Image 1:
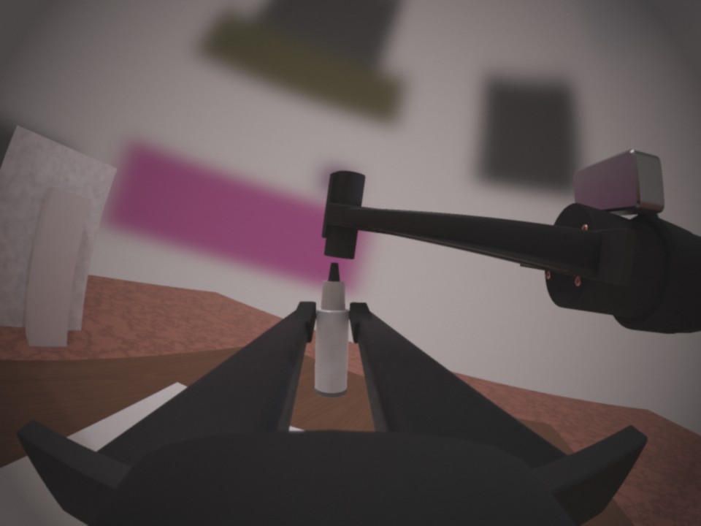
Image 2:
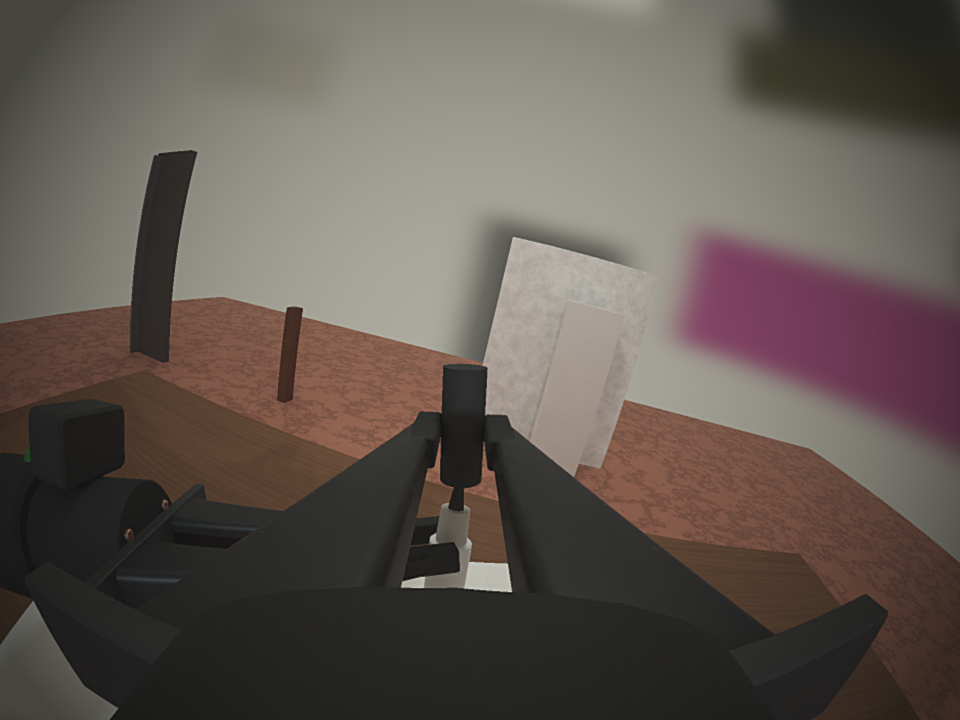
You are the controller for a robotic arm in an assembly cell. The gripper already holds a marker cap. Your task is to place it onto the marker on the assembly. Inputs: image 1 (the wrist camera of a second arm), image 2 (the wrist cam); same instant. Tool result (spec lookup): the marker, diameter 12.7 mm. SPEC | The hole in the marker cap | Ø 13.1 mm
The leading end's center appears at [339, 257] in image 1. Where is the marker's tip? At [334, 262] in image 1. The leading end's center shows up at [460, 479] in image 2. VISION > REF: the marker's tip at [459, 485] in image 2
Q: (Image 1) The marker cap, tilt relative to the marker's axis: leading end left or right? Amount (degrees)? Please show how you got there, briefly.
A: Leading end at [339, 257]
30 mm back along its center line: [346, 199]
If it were straight, that would be at [341, 200]
The difference has a component of 5.6 px right
At about 1.92 px/mm, that's 5.6 / 1.92 = 2.9 mm
Its back end leans asin(2.9 / 30) = 6° that way, so its leading end points left
=> Left, 6°
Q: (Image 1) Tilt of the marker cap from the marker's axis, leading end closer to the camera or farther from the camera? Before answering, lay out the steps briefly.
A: Leading end at [339, 257]
30 mm back along its center line: [346, 199]
If it were straight, that would be at [341, 200]
The difference has a component of 1.9 px closer to the camera
At about 0.5 px/mm, that's 1.9 / 0.5 = 3.8 mm
Its back end leans asin(3.8 / 30) = 7° that way, so its leading end points farther from the camera
=> Farther
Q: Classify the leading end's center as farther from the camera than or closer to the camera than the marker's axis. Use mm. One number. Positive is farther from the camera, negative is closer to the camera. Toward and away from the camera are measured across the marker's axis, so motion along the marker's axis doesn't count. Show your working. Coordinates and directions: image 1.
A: Image 1: leading end at [339, 257], marker at [334, 262]
Image 2: leading end at [460, 479], marker at [459, 485]
Let g be the gap along the axis, d the offset away from image 1's camera, and s the offset to the right in image 1
s ≈ 2.1 mm
In image 1 it looks 3.1 mm out along the axis: 1.0 g - 0.05 d = 3.1
In image 2 it looks 0.2 mm across the axis (right is positive): 0.96 d + 0.27 s = 0.2
Solving: g = 3.1 mm, d = -0.4 mm
=> -0.4
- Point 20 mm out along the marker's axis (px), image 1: [336, 224]
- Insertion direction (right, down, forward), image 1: [-0.04, 1.00, -0.03]
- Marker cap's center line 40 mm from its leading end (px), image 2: [465, 375]
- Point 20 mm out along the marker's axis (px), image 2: [466, 435]
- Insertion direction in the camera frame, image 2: [-0.15, 0.99, 0.01]
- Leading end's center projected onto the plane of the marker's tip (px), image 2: [459, 487]
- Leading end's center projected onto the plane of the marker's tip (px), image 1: [338, 262]
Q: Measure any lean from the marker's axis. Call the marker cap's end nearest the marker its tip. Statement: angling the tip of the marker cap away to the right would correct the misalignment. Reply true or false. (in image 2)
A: false
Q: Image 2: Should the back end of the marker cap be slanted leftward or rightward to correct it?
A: It should be slanted rightward.
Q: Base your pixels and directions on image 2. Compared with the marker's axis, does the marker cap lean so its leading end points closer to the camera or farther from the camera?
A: Farther
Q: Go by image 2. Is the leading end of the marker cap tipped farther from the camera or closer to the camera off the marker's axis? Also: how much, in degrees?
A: Farther, 7°
